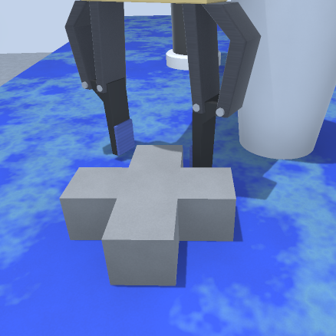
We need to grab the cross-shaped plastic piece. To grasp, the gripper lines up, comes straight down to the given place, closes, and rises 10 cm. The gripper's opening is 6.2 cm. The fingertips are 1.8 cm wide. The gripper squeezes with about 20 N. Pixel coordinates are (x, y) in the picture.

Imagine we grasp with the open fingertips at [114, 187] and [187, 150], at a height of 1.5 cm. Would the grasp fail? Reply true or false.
true
